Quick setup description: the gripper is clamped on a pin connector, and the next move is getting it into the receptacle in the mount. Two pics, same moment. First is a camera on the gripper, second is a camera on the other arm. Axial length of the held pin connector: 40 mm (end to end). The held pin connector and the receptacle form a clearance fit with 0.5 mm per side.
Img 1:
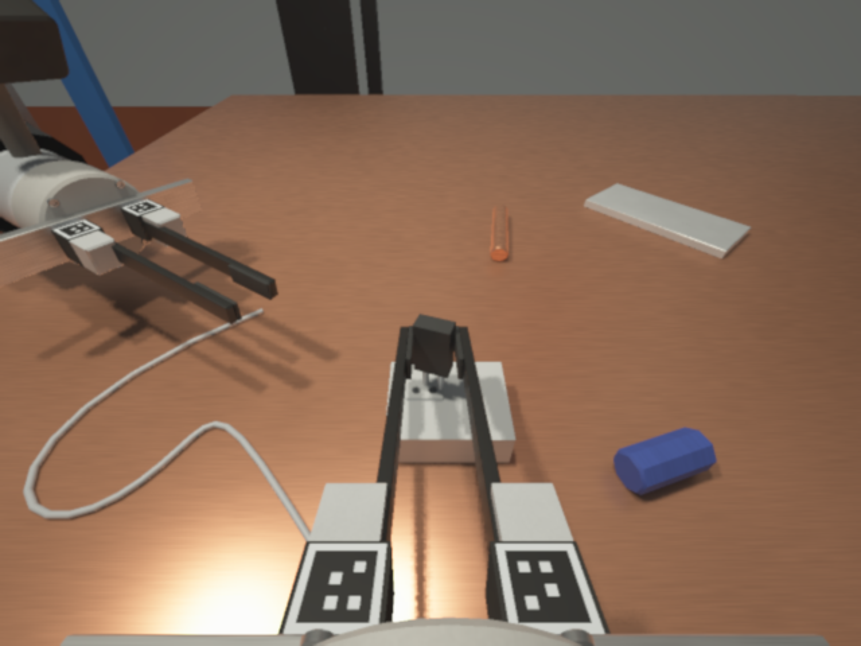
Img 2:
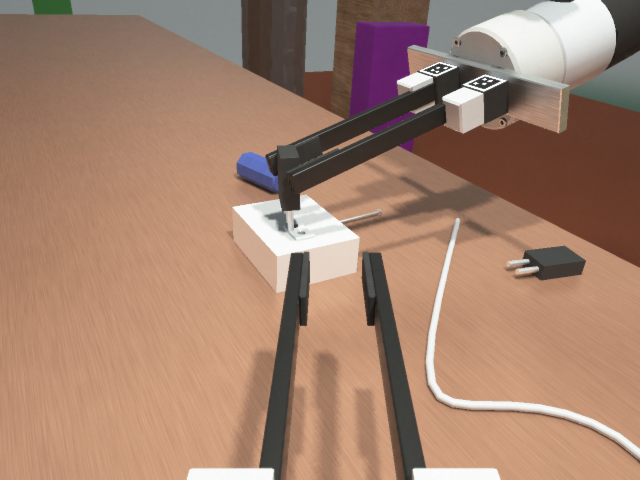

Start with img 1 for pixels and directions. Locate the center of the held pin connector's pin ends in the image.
(433, 385)
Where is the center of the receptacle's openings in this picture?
(424, 389)
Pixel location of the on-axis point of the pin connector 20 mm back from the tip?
(433, 356)
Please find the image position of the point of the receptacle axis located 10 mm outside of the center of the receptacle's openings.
(424, 376)
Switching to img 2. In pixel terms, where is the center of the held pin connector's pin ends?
(289, 225)
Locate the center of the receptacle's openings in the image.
(297, 228)
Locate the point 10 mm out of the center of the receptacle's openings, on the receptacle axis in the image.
(298, 211)
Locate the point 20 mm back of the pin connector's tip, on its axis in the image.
(288, 189)
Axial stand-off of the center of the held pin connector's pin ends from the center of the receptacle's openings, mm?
0 mm
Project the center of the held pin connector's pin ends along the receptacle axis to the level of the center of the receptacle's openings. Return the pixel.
(289, 226)
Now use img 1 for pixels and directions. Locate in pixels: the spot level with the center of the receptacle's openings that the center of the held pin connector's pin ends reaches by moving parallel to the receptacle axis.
(433, 385)
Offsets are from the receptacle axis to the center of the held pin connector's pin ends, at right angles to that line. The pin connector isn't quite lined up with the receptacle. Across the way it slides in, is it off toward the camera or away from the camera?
away
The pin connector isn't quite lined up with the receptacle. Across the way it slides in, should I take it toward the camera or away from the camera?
toward
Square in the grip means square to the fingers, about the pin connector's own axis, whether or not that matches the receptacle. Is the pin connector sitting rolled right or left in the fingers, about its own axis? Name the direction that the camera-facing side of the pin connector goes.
Left
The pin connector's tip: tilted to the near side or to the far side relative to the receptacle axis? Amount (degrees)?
3 degrees to the near side
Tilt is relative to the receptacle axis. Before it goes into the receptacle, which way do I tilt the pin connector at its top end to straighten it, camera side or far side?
Camera side
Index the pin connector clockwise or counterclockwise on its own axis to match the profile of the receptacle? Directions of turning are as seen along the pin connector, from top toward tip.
Counterclockwise
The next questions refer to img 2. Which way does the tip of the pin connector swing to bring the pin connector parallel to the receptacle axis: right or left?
Left
